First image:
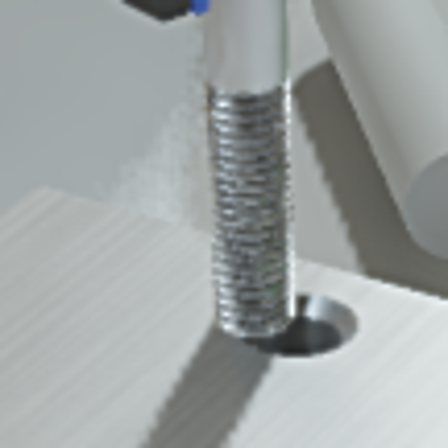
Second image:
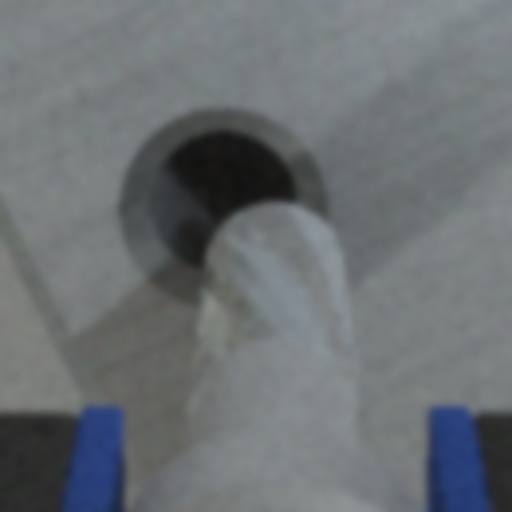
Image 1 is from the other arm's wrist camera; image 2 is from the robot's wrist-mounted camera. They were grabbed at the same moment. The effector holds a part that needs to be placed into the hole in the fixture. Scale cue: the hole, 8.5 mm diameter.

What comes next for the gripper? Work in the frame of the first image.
Shift the part 4.2 mm to the right and 1.3 mm toward the viewer. Then push it straight in.
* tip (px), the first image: [254, 318]
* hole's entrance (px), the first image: [298, 325]
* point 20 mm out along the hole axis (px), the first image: [294, 144]
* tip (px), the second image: [274, 267]
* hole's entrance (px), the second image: [223, 209]
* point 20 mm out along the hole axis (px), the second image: [213, 310]
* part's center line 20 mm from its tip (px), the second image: [275, 377]
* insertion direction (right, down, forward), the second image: [0.00, -0.15, 0.99]
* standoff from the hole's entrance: 0.2 mm
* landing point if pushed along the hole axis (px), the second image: [274, 267]
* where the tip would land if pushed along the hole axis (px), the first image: [254, 319]
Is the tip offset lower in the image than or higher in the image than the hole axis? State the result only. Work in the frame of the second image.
lower
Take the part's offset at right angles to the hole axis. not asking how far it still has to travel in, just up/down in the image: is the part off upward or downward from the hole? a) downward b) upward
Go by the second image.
a
